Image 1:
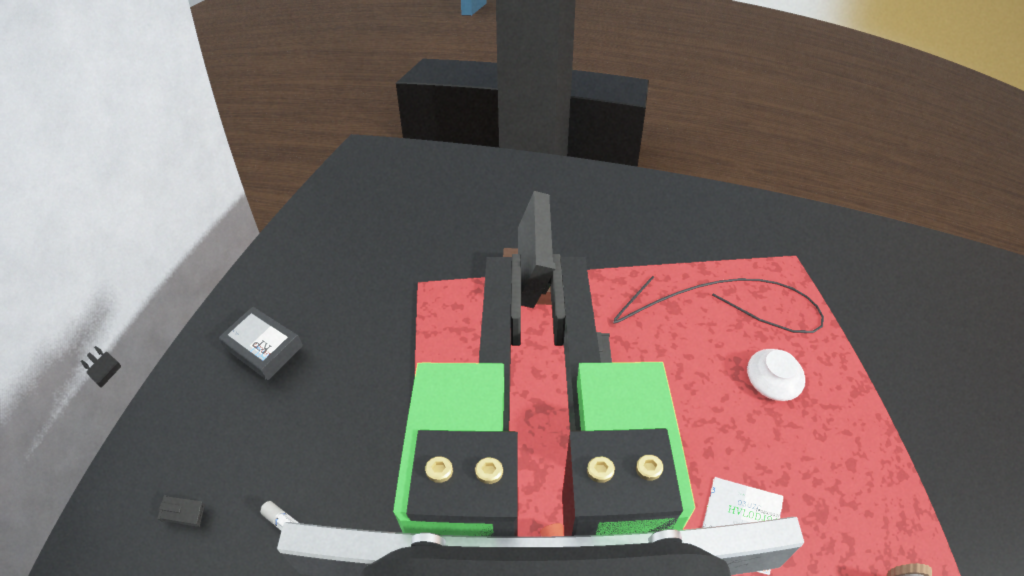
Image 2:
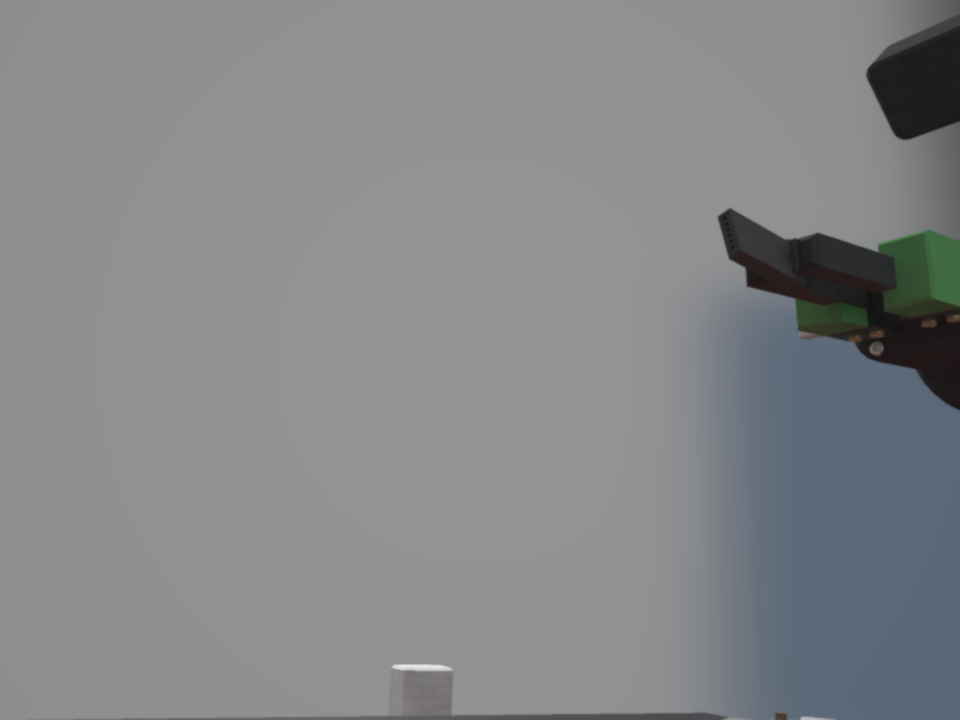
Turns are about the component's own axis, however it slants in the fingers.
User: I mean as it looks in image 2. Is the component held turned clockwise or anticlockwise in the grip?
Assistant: Anticlockwise

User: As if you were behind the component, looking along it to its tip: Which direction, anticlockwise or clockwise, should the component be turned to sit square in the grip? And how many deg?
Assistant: 18° anticlockwise
